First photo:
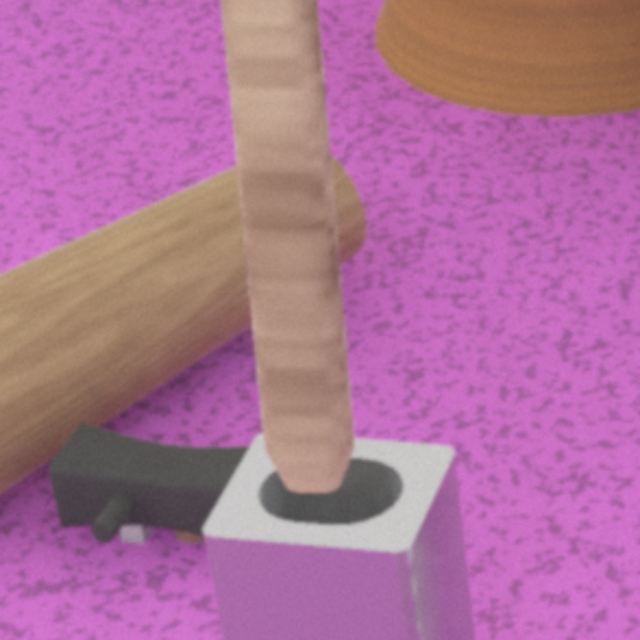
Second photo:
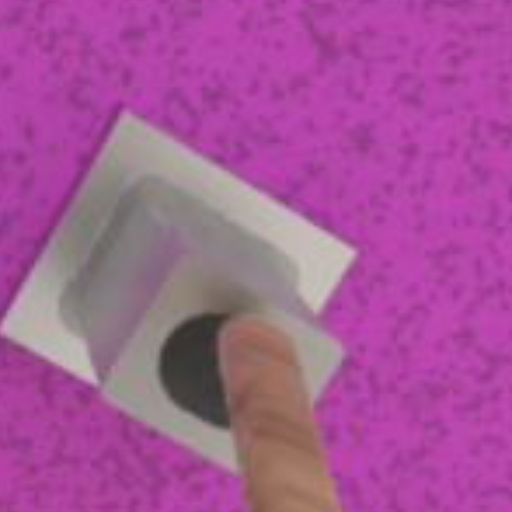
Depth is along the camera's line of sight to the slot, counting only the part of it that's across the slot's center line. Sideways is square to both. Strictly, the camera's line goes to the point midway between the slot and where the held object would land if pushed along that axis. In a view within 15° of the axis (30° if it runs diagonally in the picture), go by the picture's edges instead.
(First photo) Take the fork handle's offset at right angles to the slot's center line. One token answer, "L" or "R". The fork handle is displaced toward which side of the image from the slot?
L
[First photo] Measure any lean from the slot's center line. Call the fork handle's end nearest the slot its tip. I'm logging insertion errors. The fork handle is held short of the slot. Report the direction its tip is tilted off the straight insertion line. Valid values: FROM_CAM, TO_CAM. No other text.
TO_CAM
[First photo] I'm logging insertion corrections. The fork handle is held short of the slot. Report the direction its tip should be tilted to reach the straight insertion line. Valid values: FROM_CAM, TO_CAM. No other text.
FROM_CAM
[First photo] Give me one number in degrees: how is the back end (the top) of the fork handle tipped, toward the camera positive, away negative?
-9°
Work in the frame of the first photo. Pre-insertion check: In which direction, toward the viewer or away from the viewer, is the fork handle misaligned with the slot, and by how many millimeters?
Toward the viewer, 5.8 mm
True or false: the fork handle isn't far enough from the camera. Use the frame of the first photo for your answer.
True
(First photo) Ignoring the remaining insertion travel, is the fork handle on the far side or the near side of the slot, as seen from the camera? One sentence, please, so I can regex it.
It is on the near side.
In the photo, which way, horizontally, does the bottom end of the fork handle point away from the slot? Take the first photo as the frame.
Left
